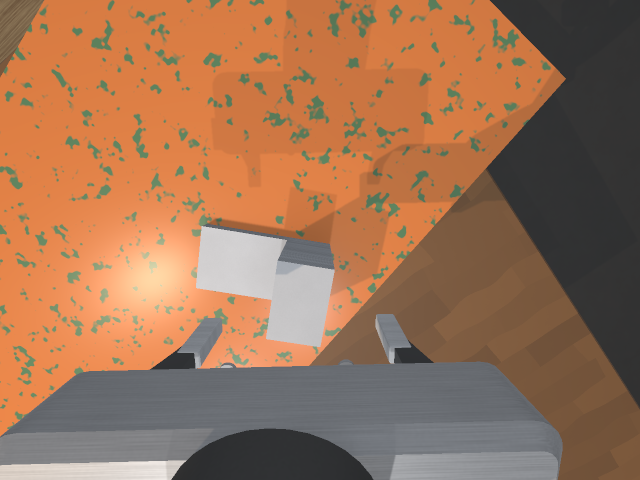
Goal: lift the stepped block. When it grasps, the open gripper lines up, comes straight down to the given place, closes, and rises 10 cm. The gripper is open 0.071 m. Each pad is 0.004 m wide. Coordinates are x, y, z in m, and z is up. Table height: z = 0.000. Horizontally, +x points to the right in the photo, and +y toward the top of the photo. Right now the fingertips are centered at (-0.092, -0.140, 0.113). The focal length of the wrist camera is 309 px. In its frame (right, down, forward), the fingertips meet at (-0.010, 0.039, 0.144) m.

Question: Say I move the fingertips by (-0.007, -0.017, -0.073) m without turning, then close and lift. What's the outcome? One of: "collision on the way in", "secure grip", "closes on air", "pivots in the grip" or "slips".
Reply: secure grip

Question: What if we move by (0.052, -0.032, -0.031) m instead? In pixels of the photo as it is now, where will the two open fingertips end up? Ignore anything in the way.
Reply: (331, 350) and (452, 347)

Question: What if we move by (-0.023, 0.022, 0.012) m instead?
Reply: (154, 288) and (326, 284)
